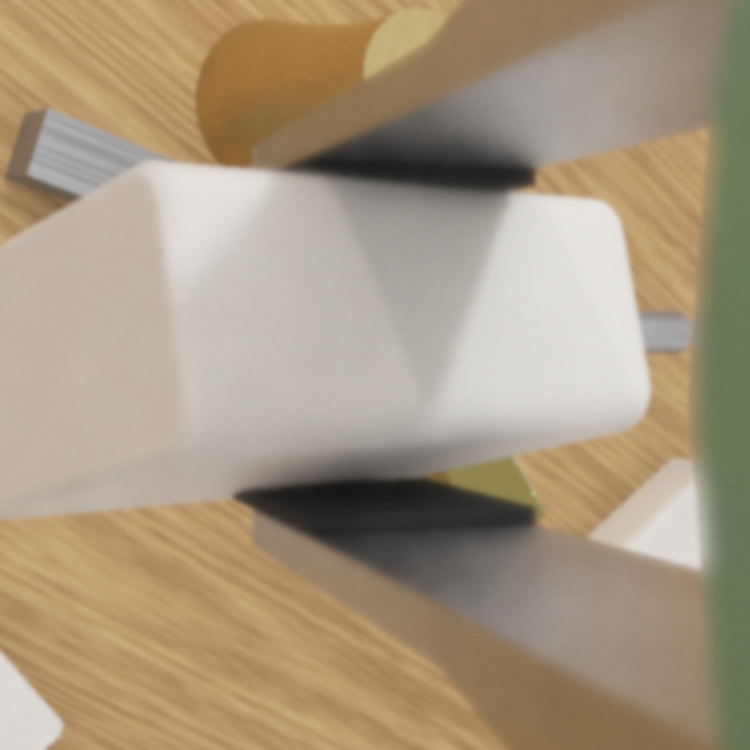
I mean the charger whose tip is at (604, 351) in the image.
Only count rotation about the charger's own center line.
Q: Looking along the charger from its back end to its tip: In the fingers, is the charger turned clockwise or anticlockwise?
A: anticlockwise
